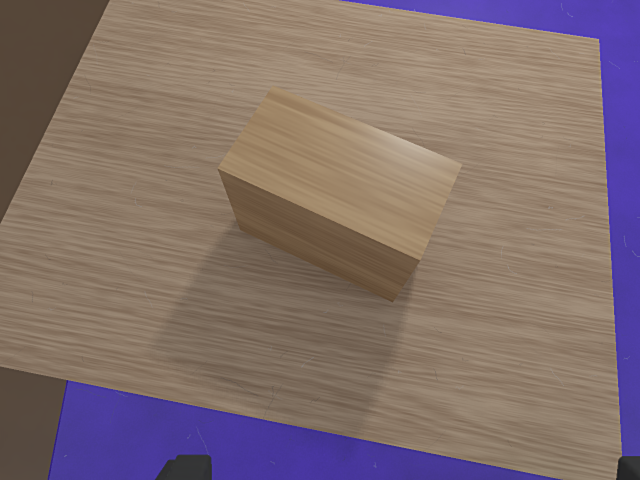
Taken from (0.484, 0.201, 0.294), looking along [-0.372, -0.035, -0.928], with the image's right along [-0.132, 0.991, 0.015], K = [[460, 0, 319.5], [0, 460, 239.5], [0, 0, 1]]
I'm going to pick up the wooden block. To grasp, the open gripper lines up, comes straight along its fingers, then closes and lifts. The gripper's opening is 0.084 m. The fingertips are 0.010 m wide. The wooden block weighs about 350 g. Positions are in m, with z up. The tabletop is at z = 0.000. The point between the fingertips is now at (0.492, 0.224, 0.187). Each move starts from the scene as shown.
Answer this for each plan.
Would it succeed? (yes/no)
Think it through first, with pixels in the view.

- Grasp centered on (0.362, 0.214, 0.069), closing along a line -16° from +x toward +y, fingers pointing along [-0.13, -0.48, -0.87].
Open fingertips: (336, 257) and (391, 133)
Their height above the table: 0.069 m
Way in: clear.
The fingers overlap it by 0.019 m from their tips.
Width at the pads: 0.061 m
Once gripped, the pads press on it head-on.
Weight: about 350 g
Center of mass: (336, 201)
The pads can hold that.
Answer: yes

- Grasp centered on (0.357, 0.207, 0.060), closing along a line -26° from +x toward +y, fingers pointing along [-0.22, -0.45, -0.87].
Open fingertips: (312, 247) and (390, 140)
Their height above the table: 0.060 m
Way in: clear.
The fingers overlap it by 0.030 m from their tips.
Width at the pads: 0.063 m
Once gripped, the pads press on it about 5° from head-on.
Weight: about 350 g
Center of mass: (336, 201)
The pads can hold that.
Answer: yes

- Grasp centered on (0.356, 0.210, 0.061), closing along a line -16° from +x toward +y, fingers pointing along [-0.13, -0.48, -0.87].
Open fingertips: (330, 252) and (383, 133)
Their height above the table: 0.061 m
Way in: clear.
The fingers overlap it by 0.029 m from their tips.
Width at the pads: 0.061 m
Once gripped, the pads press on it head-on.
Weight: about 350 g
Center of mass: (336, 201)
The pads can hold that.
Answer: yes

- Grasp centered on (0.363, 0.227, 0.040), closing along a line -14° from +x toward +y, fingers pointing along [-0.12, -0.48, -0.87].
Open fingertips: (359, 280) and (404, 163)
Their height above the table: 0.040 m
Way in: clear.
The fingers overlap it by 0.051 m from their tips.
Width at the pads: 0.062 m
Once gripped, the pads press on it head-on.
Weight: about 350 g
Center of mass: (336, 201)
The pads can hold that.
Answer: yes
